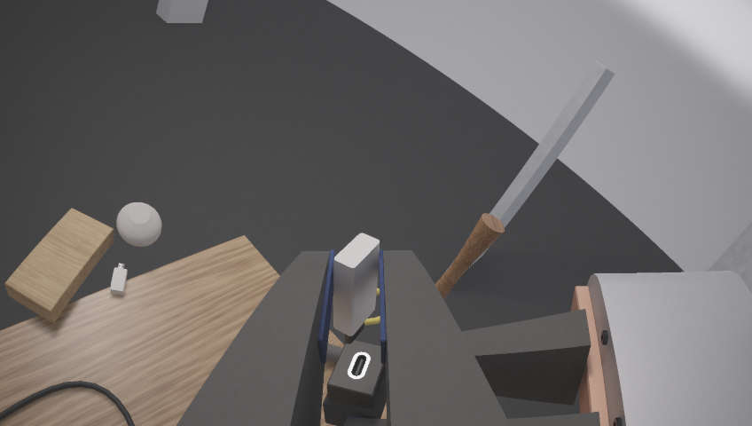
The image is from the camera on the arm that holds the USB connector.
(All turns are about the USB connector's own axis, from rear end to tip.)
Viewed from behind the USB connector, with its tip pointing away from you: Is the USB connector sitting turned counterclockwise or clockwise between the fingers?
clockwise
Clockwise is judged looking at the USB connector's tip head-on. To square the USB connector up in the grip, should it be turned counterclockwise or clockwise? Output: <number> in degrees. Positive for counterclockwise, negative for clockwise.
-31
